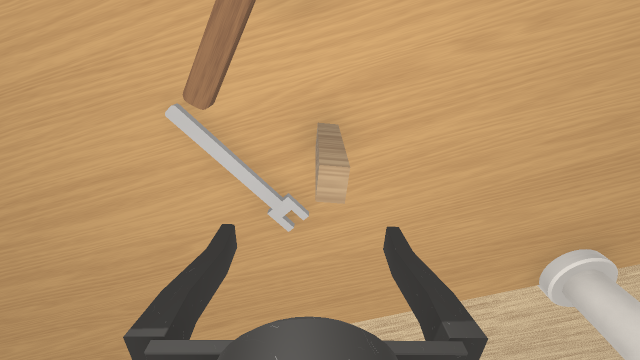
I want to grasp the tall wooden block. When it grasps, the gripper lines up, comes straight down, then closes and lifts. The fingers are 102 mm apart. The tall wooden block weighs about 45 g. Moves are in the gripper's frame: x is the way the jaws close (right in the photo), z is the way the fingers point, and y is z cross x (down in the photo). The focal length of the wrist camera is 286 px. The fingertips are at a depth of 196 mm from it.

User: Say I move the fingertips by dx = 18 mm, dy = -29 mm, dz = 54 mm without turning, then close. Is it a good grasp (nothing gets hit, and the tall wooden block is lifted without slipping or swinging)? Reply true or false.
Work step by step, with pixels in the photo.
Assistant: Open fingertips: (271, 166) and (396, 168)
Their height above the table: 87 mm
Way in: clear.
The fingers overlap it by 29 mm from their tips.
Width at the pads: 22 mm
Once gripped, the pads press on it head-on.
Weight: about 45 g
Center of mass: (328, 156), 2 mm horizontally from the middle of where it's gripped
The pads can hold that.
Answer: true

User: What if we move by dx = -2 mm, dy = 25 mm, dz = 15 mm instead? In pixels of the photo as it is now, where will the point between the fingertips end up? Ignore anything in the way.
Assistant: (308, 251)

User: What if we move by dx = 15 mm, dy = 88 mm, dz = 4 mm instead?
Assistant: (326, 319)

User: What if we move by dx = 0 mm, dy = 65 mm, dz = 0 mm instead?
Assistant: (309, 304)

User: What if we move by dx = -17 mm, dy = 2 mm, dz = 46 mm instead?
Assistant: (290, 204)

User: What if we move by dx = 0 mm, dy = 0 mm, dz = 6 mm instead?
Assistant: (310, 232)

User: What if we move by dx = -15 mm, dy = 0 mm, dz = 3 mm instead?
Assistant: (289, 234)

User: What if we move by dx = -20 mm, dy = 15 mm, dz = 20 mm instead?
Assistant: (285, 237)

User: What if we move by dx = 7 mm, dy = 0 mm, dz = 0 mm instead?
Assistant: (320, 237)
